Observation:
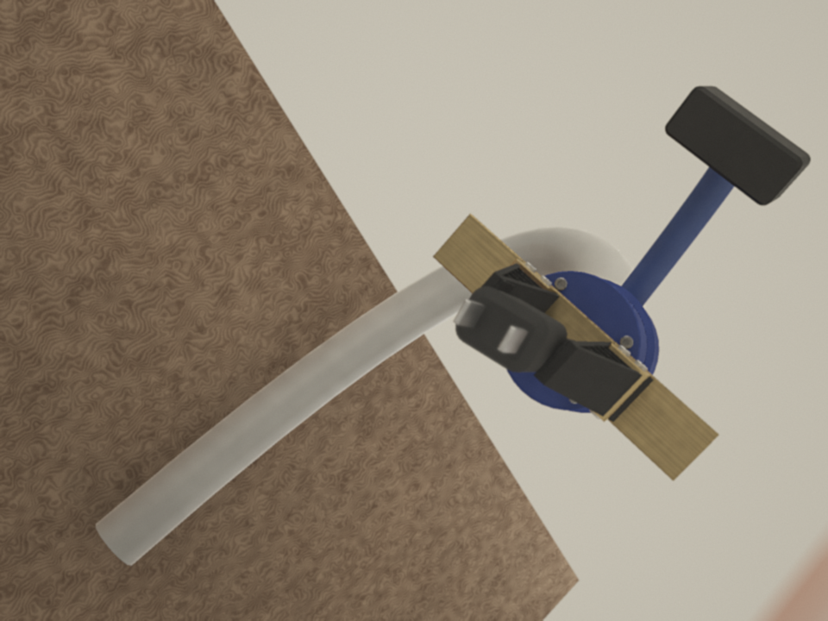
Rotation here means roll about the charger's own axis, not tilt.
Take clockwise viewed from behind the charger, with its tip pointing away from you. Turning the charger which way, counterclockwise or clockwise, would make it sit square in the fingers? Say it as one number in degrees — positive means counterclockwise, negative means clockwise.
12
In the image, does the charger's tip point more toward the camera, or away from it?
Toward
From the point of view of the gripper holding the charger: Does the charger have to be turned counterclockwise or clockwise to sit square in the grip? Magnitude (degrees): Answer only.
Counterclockwise, 12 degrees
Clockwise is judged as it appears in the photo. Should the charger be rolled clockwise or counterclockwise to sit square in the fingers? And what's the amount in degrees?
Clockwise, 12 degrees
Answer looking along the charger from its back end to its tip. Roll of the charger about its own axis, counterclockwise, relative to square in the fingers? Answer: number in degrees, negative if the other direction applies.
-12
